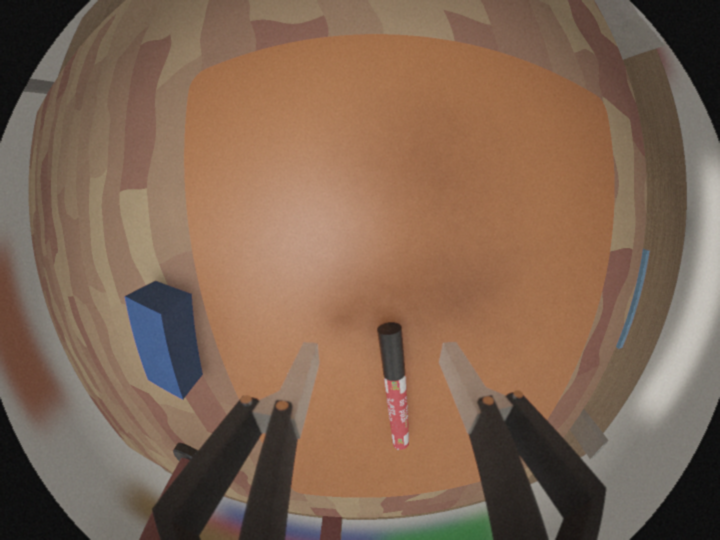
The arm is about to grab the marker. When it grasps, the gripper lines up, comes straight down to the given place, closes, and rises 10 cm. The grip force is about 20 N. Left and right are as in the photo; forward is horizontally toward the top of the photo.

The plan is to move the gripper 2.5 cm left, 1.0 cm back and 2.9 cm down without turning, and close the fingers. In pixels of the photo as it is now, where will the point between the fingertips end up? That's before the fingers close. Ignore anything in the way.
(340, 341)

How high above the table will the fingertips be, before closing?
0.6 cm

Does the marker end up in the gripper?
No

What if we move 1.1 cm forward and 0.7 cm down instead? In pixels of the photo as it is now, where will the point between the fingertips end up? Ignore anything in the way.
(381, 331)

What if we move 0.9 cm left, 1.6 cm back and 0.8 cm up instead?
(364, 385)
